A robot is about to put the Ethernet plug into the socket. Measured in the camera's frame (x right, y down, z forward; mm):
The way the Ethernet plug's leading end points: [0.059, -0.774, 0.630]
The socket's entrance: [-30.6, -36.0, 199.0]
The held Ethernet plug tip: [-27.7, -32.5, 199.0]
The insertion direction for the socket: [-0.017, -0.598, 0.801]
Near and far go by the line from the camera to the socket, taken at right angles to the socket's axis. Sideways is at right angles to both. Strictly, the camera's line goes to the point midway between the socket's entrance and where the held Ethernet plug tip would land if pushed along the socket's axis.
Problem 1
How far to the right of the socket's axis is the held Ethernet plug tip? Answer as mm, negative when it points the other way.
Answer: 4
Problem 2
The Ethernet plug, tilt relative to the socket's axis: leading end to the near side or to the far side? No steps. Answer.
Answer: Near side
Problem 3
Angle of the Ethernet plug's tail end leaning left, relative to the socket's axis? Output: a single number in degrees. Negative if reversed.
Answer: 0
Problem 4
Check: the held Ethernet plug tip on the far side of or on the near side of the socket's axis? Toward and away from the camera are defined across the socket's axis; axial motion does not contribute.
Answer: Far side
